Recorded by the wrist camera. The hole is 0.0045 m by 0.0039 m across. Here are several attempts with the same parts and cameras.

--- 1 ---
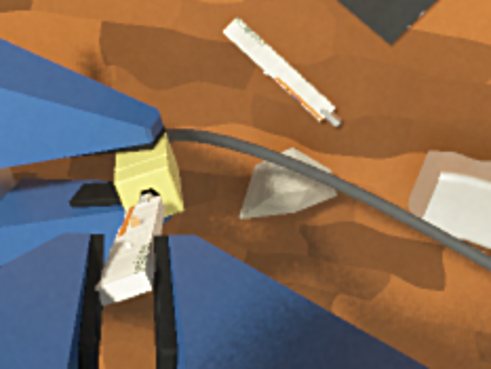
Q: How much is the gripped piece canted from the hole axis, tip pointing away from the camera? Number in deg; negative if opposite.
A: 15
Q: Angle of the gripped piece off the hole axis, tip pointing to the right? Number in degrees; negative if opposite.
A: 4
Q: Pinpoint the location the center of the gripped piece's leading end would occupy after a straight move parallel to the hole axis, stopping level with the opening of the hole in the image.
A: (147, 185)

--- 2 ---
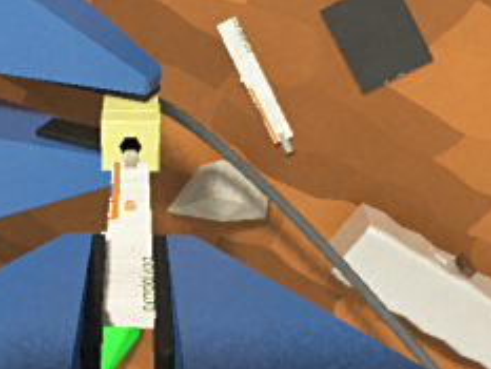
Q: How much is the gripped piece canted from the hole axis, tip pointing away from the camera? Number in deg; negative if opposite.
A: 0
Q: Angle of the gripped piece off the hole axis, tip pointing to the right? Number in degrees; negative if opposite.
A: 0
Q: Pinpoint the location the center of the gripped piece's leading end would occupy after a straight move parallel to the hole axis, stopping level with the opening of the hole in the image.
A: (130, 147)

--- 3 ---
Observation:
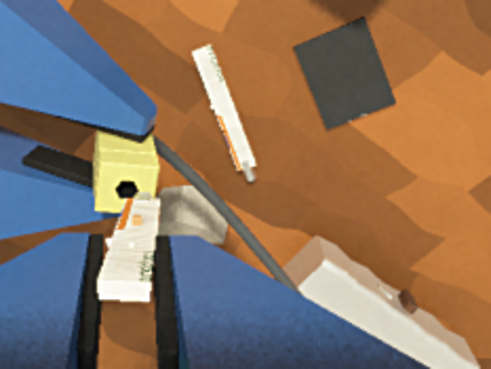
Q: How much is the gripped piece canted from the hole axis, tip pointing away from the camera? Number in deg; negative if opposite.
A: 16
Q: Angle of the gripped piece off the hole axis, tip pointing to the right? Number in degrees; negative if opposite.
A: 5
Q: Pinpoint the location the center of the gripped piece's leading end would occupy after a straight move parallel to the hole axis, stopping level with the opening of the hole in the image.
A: (143, 196)
